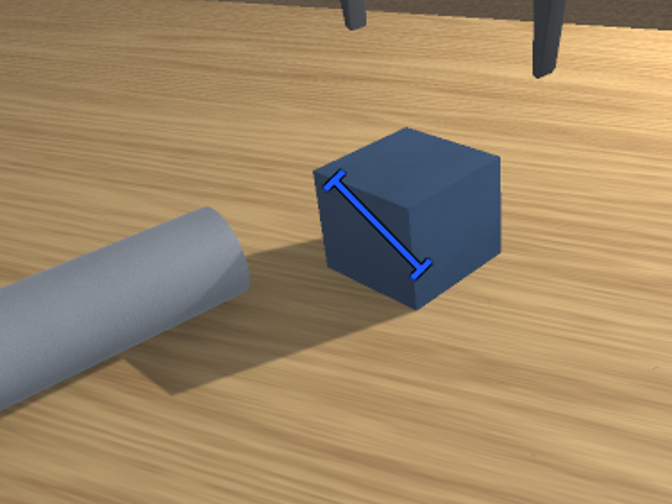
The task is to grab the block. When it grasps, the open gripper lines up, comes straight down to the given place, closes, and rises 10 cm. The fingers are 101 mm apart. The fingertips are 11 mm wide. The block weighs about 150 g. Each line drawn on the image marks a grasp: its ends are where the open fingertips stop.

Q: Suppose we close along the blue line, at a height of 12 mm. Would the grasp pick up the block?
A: No.
